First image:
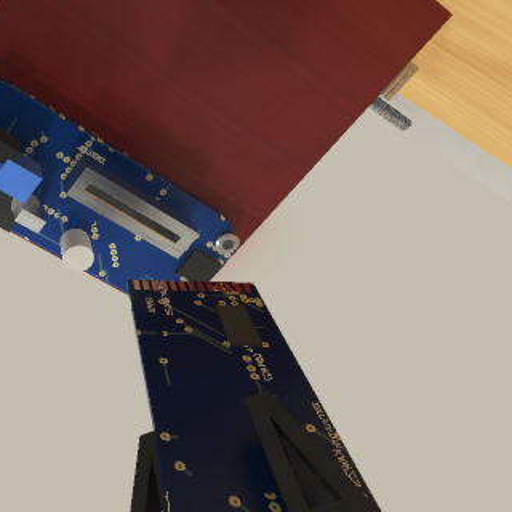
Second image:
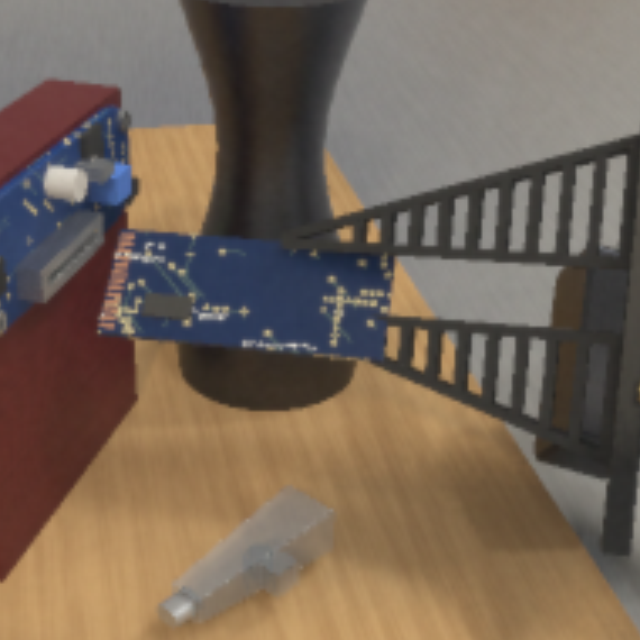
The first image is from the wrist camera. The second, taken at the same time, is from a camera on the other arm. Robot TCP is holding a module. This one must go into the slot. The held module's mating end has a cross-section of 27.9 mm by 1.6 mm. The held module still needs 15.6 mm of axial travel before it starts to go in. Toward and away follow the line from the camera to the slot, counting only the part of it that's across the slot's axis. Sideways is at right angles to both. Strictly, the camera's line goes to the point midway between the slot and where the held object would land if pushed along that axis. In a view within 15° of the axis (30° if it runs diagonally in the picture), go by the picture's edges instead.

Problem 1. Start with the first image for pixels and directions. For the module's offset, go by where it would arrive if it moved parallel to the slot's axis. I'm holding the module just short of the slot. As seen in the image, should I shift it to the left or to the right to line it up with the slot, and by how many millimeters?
To the left, 4.8 mm

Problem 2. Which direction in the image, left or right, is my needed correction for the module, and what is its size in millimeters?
Left, 4.8 mm

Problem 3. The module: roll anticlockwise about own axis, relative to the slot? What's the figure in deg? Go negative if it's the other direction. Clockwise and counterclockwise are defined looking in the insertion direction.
34.4

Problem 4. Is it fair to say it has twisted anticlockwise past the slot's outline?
Yes

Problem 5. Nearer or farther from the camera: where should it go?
nearer

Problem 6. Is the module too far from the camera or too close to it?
Too far from the camera, by 12.3 mm.

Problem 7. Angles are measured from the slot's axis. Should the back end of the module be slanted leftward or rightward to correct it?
It should be slanted rightward.

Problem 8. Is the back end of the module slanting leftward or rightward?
It slants leftward.

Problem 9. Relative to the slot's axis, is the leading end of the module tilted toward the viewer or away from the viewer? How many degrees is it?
away, 5.8°

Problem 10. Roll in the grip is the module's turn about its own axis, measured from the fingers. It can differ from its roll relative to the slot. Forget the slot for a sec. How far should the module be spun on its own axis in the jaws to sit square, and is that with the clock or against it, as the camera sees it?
28.3 degrees against the clock

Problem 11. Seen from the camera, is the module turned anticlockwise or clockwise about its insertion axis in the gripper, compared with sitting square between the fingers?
Clockwise
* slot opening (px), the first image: [134, 214]
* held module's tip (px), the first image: [189, 283]
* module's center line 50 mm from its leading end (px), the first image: [265, 490]
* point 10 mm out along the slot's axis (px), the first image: [144, 237]
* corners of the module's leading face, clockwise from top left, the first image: [127, 279], [252, 281], [252, 288], [126, 285]
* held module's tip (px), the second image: [109, 281]
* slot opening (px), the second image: [74, 256]
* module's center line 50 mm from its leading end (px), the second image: [318, 299]
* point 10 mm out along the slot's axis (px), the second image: [110, 262]
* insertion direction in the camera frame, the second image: [-0.95, -0.17, 0.27]
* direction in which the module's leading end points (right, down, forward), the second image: [-0.98, -0.10, 0.18]
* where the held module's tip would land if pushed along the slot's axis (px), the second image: [50, 271]
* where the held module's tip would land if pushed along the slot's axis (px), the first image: [169, 244]
